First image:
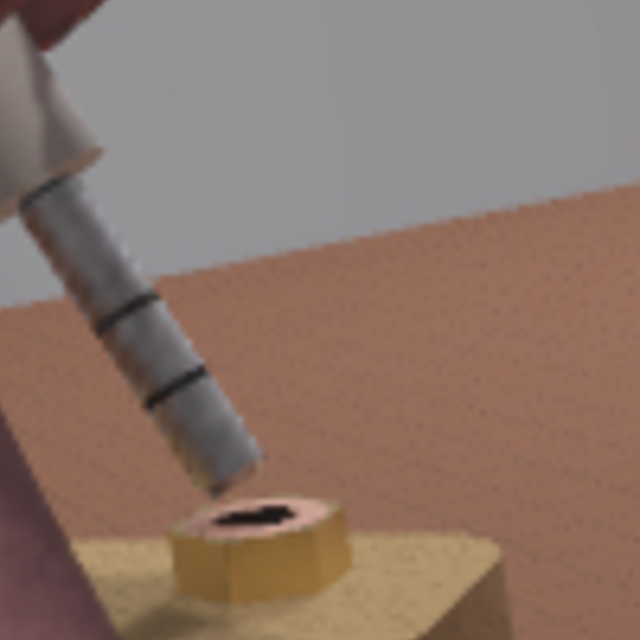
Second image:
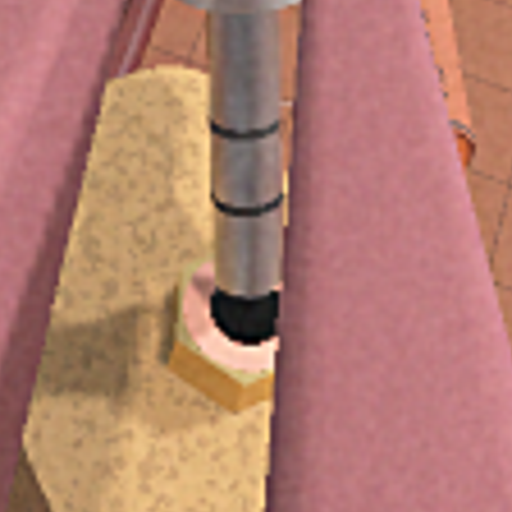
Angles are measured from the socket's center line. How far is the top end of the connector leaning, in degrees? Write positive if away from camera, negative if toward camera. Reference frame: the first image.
+13°
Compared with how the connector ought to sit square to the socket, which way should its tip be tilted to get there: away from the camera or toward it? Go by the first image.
Away from the camera
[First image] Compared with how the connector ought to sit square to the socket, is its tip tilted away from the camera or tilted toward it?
Toward it
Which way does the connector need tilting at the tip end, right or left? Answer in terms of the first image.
Left
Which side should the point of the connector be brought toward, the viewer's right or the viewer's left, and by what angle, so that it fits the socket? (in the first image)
The viewer's left, 24°
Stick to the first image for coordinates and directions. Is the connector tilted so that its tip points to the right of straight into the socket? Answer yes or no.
yes
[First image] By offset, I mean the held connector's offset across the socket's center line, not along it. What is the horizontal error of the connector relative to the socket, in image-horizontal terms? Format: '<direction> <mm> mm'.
left 0.9 mm
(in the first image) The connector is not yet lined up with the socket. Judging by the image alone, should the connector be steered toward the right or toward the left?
Toward the right
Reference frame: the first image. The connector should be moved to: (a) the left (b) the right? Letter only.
b
